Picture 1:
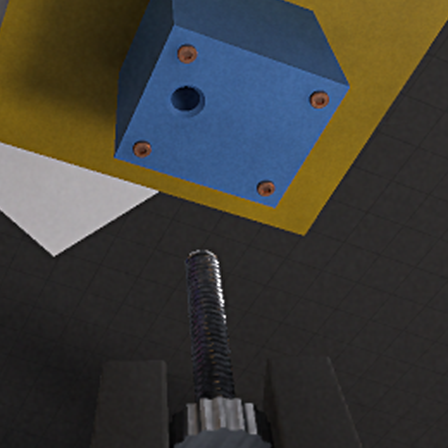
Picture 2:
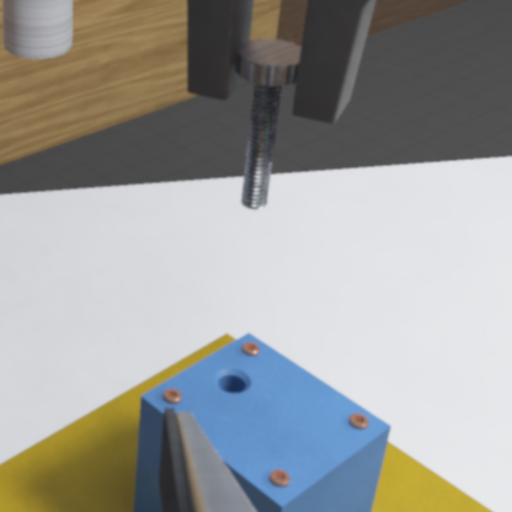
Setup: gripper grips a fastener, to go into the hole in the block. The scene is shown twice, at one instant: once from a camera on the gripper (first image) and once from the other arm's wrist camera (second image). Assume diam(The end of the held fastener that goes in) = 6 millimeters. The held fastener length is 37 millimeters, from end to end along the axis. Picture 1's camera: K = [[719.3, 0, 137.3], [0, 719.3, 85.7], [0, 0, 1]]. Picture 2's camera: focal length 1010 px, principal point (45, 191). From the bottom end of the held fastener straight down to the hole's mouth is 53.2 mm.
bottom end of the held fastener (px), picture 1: (201, 261)
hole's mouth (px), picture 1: (185, 101)
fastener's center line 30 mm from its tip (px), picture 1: (217, 413)
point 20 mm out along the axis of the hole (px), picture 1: (190, 150)
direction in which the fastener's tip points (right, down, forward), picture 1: [0.01, -0.51, 0.86]
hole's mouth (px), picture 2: (232, 380)
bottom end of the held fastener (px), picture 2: (253, 203)
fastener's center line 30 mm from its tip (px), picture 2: (268, 82)
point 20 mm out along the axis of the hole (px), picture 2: (239, 318)
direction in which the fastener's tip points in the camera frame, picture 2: [0.00, 0.86, 0.52]
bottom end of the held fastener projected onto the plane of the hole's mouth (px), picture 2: (232, 381)
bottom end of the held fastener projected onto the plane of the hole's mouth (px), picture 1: (186, 103)
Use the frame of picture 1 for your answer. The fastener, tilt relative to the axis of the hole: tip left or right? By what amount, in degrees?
0°
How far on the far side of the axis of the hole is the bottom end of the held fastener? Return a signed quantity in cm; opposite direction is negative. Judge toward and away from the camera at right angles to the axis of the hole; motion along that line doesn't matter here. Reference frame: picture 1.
+0.05
